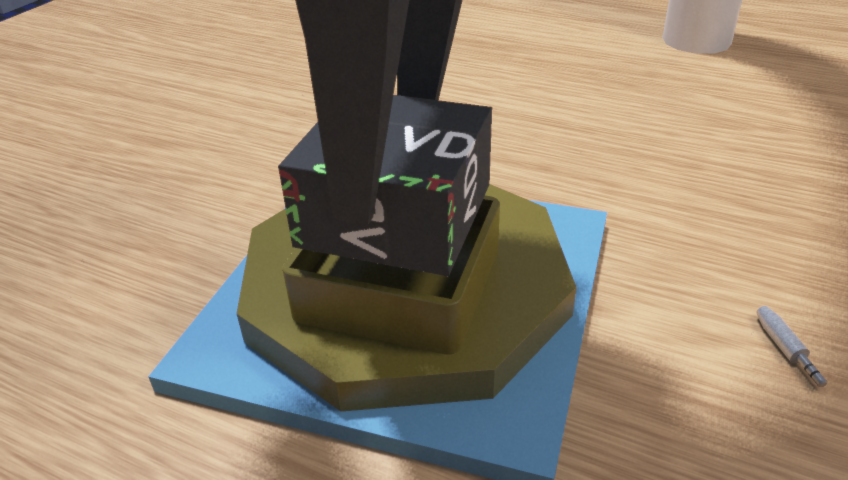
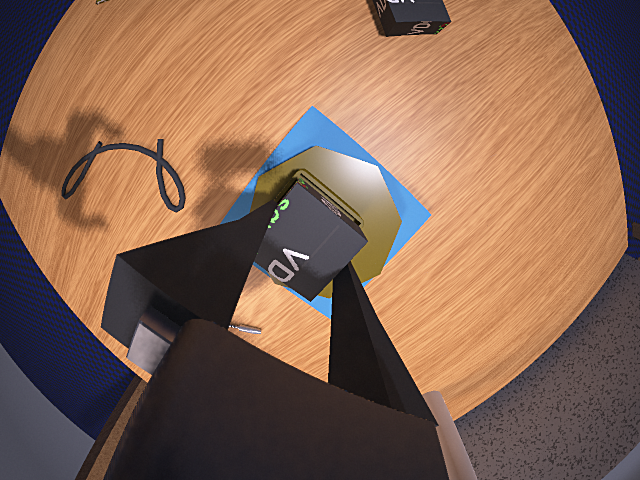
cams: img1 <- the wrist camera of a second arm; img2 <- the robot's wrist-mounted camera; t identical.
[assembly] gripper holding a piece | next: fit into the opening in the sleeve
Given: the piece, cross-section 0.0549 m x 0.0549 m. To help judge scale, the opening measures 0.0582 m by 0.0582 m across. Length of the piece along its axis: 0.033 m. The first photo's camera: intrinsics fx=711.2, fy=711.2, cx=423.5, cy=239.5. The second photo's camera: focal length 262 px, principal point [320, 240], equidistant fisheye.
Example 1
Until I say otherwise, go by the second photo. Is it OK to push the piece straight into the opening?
Yes. It's lined up and straight, so push it straight in.
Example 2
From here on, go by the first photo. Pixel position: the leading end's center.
[396, 214]
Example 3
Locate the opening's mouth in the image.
[396, 232]
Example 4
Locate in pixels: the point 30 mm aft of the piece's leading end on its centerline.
[391, 141]
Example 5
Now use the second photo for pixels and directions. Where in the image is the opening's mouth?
[306, 228]
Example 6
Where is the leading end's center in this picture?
[305, 231]
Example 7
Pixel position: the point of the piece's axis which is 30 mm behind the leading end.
[304, 245]
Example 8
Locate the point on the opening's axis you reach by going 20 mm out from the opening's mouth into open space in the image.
[305, 236]
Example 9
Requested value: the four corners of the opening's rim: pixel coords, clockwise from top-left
[301, 173], [361, 223], [311, 277], [253, 233]
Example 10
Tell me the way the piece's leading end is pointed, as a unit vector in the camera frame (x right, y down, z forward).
[-0.02, -0.32, 0.95]
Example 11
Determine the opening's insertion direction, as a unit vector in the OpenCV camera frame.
[-0.02, -0.32, 0.95]
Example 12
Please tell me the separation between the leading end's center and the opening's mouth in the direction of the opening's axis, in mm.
8.1 mm
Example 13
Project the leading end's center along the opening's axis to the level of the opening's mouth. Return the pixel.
[306, 228]
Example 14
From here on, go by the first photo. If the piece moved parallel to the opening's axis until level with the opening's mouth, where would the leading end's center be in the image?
[397, 232]
